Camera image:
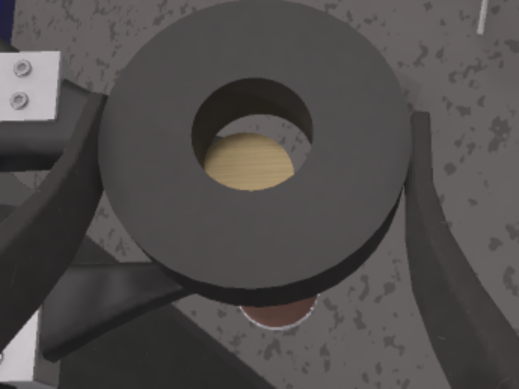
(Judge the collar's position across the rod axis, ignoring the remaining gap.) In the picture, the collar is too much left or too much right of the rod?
Too much right
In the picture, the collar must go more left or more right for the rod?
More left
